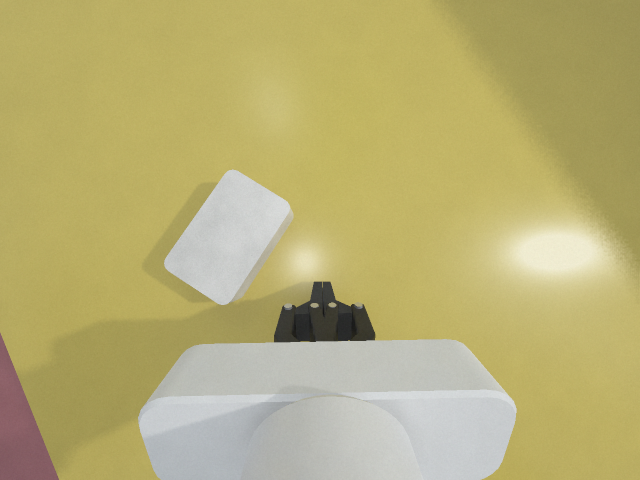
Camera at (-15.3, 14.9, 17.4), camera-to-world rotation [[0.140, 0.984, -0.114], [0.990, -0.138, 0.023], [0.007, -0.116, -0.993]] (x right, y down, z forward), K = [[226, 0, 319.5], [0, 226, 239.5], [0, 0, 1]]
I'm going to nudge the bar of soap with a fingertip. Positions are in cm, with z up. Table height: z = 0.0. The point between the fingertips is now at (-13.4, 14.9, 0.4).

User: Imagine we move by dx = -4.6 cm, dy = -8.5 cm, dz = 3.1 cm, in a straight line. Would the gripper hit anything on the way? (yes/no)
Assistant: yes

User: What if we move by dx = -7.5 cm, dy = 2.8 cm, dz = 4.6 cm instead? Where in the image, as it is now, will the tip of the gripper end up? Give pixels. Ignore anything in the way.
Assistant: (353, 164)
